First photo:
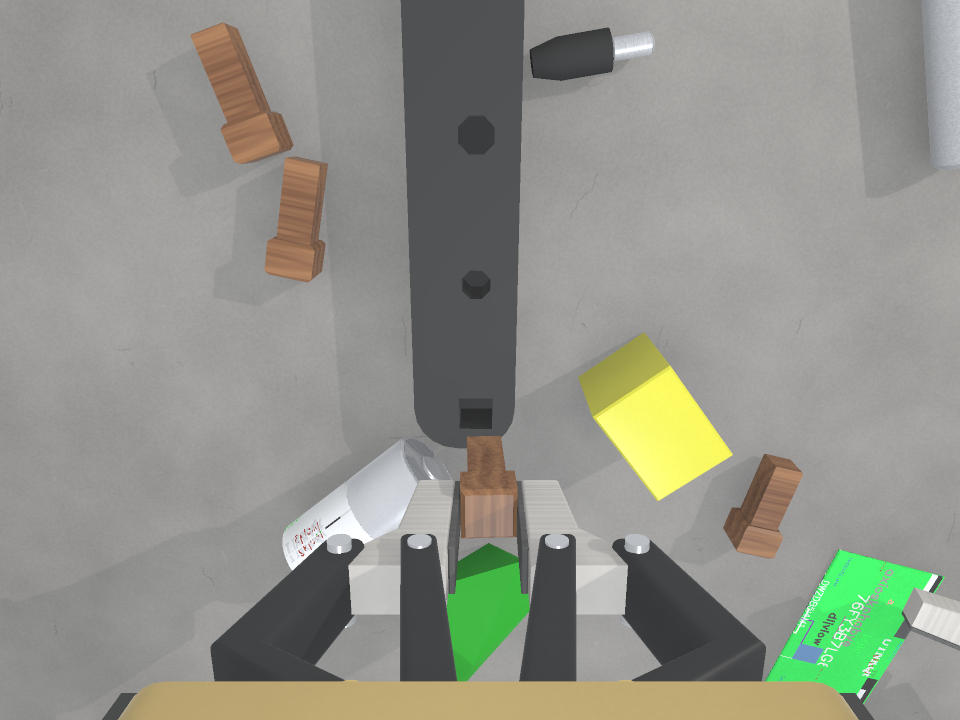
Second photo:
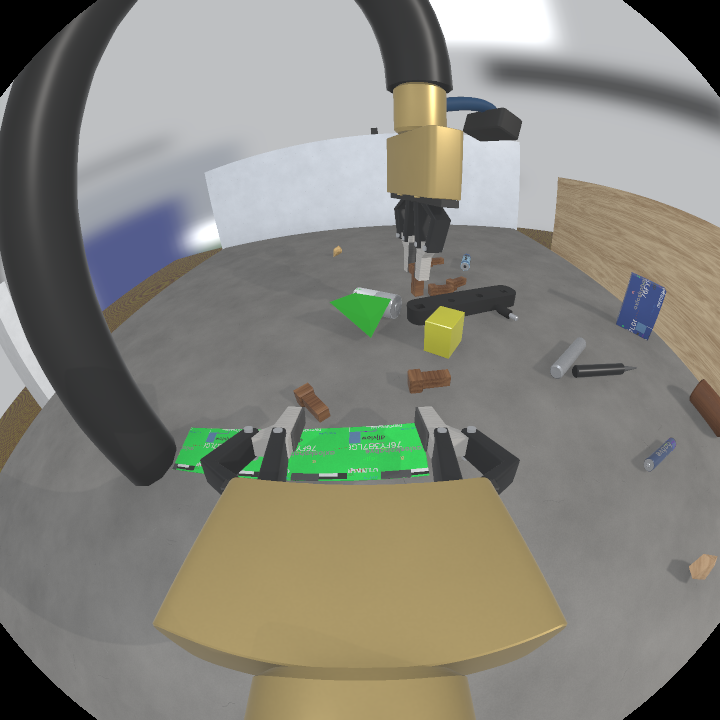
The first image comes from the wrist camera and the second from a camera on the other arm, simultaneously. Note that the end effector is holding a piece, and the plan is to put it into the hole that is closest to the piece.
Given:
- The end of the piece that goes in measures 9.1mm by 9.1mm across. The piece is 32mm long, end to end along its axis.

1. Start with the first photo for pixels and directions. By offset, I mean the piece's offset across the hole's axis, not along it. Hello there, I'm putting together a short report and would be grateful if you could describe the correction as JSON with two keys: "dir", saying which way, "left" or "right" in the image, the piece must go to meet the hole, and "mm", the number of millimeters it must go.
{"dir": "left", "mm": 2.6}
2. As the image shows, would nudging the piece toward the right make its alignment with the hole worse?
Yes
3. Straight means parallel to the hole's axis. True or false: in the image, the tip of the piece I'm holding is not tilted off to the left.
False
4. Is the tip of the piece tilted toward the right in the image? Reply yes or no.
no
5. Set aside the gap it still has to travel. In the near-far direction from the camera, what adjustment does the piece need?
Move it nearer the camera.
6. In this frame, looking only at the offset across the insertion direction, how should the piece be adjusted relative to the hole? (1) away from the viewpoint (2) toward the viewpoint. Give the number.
2
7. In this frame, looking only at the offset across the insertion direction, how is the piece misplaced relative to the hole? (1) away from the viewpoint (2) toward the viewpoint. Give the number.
1
